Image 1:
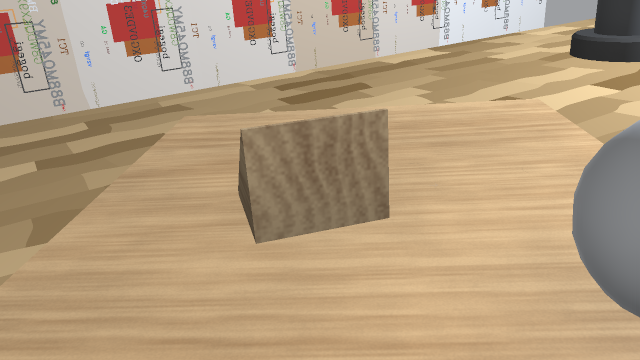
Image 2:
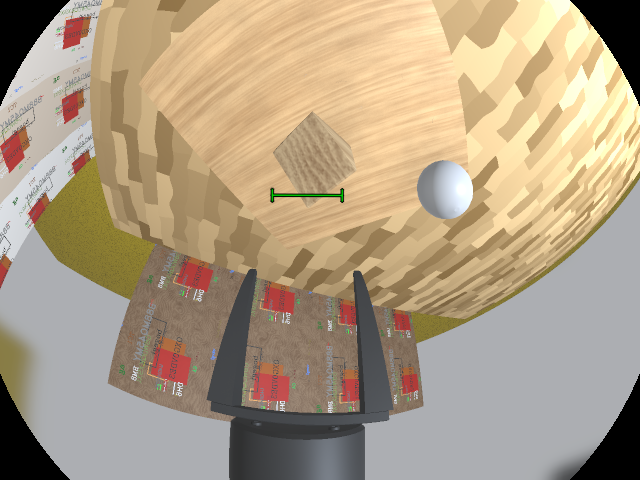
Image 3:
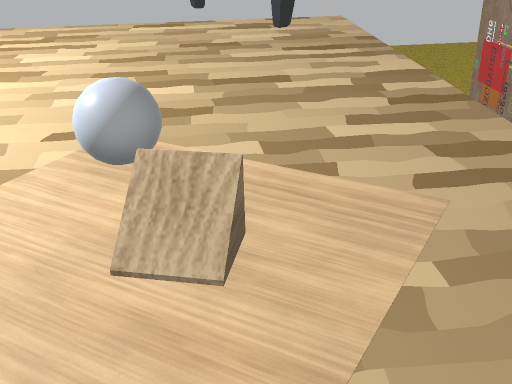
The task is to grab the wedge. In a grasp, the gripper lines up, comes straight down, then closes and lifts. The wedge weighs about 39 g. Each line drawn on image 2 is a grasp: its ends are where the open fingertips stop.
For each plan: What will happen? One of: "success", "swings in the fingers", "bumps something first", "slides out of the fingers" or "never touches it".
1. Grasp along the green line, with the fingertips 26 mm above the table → slides out of the fingers
